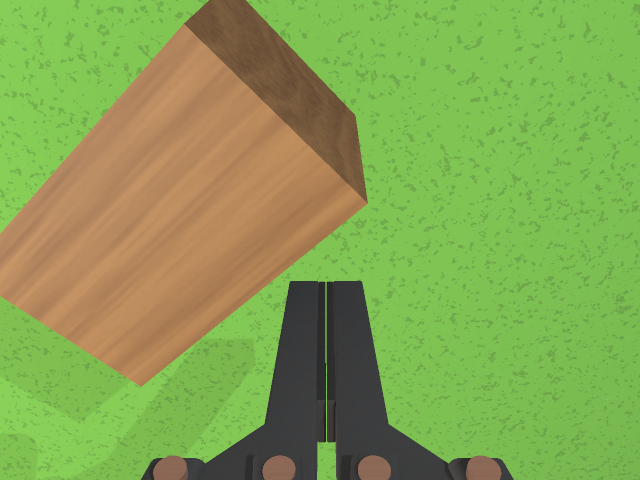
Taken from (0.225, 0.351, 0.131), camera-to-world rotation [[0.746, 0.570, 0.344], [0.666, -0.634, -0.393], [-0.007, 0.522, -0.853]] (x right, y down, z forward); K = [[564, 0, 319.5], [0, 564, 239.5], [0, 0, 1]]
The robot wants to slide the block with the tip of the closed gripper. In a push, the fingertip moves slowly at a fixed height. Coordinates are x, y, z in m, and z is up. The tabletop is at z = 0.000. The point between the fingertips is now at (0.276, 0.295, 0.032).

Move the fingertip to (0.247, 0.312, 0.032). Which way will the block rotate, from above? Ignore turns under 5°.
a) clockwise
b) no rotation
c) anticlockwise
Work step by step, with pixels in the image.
The push goes from (325, 300) to (274, 164).
In the image, it goes mostly up.
The center of mass is at (184, 184). Projected to the push's height, it's at (174, 206).
The push's line passes right of the center of mass.
Pushing up, right of the center of mass, turns it counterclockwise.
Answer: c
